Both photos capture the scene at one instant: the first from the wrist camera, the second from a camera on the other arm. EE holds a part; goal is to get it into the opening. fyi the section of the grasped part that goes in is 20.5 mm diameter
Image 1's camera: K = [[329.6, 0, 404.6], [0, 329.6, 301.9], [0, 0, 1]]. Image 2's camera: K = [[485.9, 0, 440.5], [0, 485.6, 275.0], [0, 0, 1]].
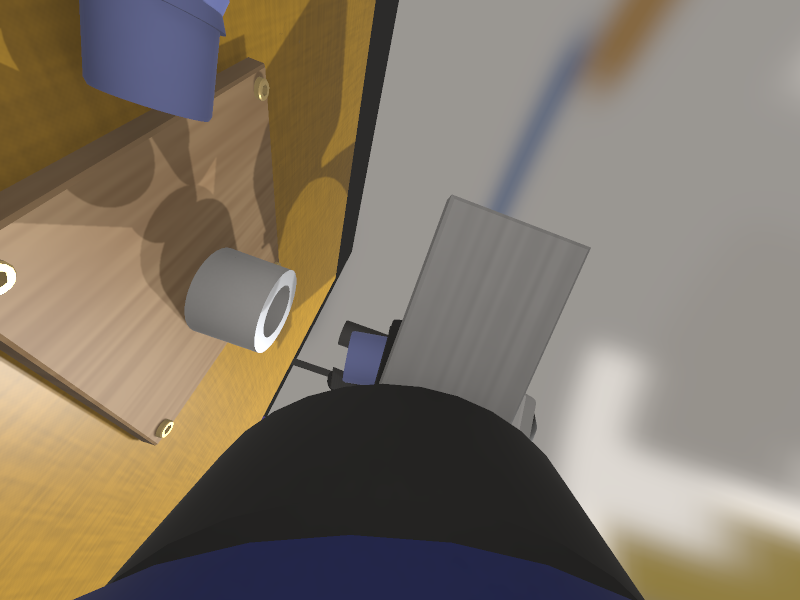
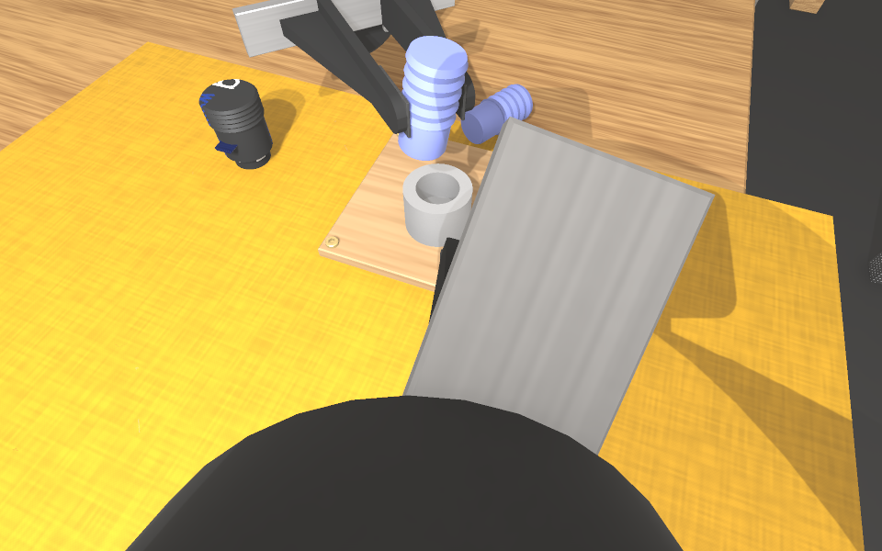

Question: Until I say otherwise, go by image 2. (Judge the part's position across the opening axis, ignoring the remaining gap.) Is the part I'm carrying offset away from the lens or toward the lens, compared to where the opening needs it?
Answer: It's offset toward the lens.

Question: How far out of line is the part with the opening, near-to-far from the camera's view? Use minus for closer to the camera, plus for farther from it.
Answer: -5.4 mm

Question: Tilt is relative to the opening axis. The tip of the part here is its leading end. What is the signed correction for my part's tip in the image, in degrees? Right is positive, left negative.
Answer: 9°

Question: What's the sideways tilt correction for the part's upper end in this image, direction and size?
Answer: Left, 9°

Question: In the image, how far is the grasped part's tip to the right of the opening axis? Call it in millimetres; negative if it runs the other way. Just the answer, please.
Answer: -6.8

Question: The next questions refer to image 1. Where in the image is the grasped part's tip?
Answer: (347, 355)

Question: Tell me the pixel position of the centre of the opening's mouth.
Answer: (277, 311)

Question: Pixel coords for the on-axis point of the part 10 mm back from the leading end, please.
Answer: (372, 360)

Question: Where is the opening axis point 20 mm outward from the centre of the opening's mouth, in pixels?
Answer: (326, 328)

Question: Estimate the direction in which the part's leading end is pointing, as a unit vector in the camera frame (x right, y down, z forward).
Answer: [-0.98, -0.19, -0.10]

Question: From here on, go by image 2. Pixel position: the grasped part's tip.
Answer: (422, 144)

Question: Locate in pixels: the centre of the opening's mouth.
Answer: (437, 187)

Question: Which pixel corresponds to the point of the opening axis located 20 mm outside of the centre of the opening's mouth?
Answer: (437, 155)

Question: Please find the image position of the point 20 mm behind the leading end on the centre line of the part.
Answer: (429, 104)

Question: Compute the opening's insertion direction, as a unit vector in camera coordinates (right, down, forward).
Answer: [-0.01, 0.57, 0.82]

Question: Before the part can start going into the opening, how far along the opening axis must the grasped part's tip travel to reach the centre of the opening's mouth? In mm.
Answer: 30.9 mm

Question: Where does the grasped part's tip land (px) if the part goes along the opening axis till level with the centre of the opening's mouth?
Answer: (423, 196)

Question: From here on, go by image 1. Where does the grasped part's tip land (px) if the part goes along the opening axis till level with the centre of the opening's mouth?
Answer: (273, 330)
